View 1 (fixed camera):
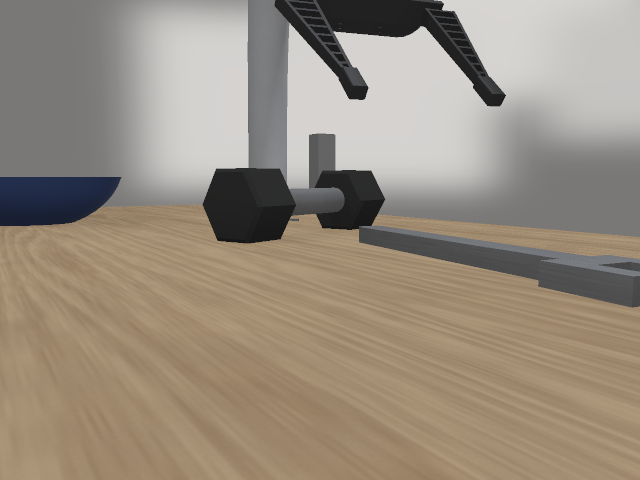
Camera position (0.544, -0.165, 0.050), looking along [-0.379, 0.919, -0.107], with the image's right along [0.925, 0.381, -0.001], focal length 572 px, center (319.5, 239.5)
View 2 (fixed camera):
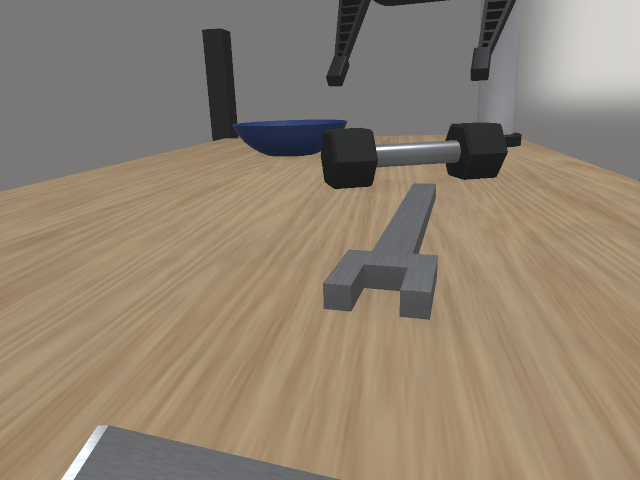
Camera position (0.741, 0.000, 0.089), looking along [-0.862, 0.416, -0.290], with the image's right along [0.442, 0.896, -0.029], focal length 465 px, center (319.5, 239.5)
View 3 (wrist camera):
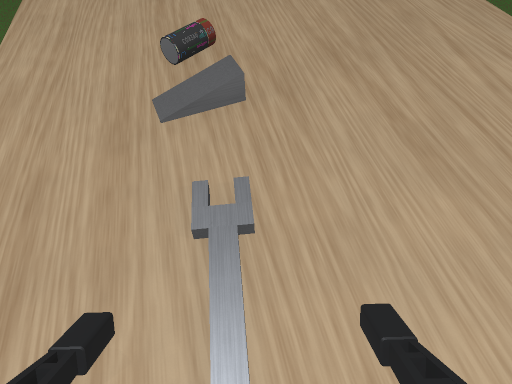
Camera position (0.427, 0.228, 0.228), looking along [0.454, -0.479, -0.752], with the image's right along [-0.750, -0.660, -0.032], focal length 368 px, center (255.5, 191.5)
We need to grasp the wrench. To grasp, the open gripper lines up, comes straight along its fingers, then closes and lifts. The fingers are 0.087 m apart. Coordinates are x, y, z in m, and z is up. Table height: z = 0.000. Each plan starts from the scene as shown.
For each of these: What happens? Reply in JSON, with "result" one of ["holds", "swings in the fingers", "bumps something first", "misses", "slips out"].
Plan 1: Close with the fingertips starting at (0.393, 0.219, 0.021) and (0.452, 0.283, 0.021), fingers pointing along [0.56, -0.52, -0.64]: {"result": "misses"}
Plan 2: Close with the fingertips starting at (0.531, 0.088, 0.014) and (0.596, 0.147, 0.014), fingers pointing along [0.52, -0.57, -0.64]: {"result": "slips out"}
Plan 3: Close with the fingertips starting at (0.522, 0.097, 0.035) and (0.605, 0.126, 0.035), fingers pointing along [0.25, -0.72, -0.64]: {"result": "misses"}
